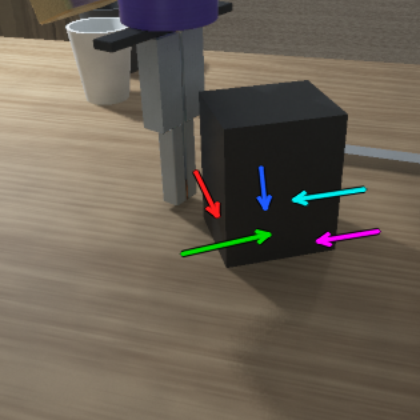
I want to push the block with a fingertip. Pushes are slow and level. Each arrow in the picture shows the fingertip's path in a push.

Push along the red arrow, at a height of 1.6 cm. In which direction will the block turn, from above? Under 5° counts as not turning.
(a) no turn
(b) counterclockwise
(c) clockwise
b
